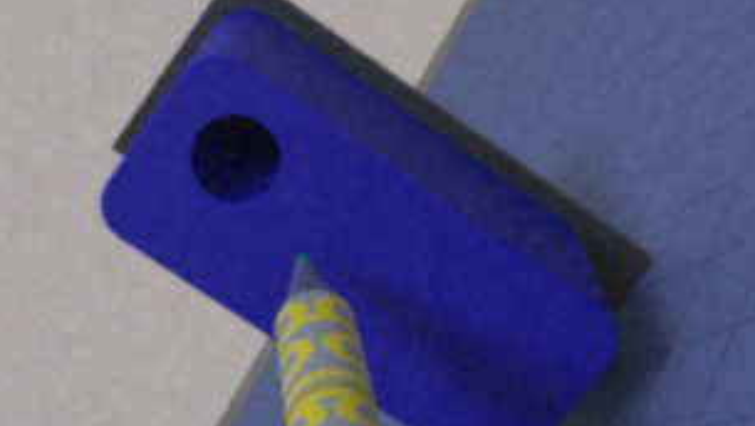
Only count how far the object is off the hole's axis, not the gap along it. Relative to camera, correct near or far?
Near
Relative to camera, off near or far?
Far
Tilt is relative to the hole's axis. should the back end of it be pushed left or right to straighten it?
left
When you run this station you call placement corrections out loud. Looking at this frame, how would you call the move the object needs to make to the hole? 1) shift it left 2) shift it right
1
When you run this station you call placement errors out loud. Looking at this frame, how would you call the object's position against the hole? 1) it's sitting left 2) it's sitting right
2
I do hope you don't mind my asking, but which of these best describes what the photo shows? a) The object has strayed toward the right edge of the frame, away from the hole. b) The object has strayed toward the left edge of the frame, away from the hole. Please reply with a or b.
a
